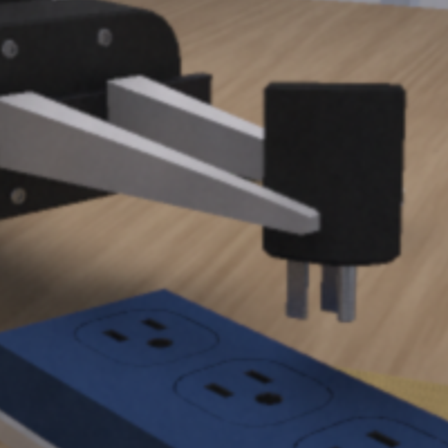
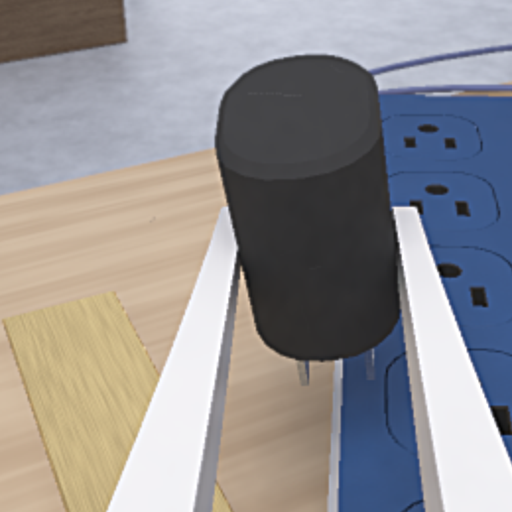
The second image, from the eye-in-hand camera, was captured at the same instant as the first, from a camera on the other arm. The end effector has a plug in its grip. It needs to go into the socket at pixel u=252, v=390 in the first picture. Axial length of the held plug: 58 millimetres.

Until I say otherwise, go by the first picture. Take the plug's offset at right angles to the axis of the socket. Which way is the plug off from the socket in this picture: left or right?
right

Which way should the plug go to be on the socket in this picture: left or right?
left

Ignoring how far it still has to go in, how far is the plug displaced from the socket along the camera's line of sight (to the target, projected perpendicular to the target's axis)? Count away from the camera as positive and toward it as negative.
+18.9 mm

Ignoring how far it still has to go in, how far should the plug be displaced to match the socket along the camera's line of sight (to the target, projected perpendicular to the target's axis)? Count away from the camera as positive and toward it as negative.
-18.9 mm

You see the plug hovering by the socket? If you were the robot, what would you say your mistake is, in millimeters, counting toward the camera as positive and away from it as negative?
-18.9 mm

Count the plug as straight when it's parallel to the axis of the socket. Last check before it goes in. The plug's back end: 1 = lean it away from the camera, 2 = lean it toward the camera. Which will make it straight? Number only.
2

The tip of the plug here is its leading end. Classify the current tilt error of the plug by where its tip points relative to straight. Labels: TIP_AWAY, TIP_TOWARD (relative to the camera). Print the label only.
TIP_TOWARD
